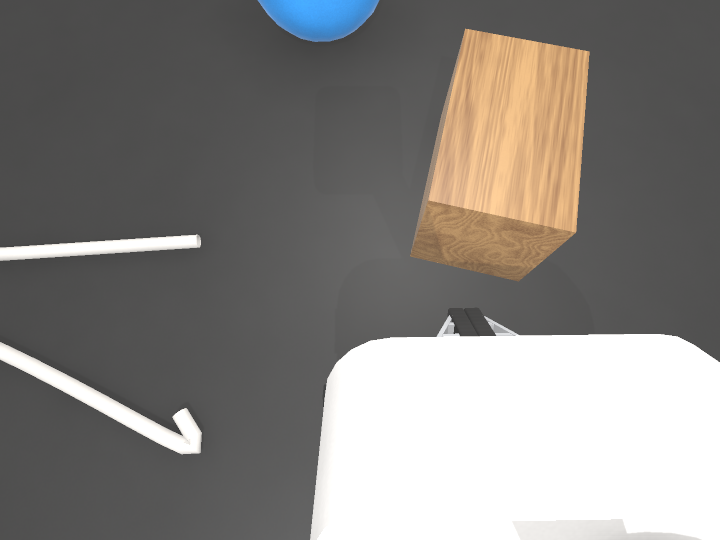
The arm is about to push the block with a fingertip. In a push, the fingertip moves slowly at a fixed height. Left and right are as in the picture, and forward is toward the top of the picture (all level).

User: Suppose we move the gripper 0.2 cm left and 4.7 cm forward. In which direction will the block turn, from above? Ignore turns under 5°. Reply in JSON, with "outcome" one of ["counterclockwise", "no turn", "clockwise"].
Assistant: {"outcome": "clockwise"}

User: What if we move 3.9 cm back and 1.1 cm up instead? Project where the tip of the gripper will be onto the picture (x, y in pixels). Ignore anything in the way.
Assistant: [479, 430]

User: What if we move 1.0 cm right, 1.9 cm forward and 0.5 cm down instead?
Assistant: [479, 284]
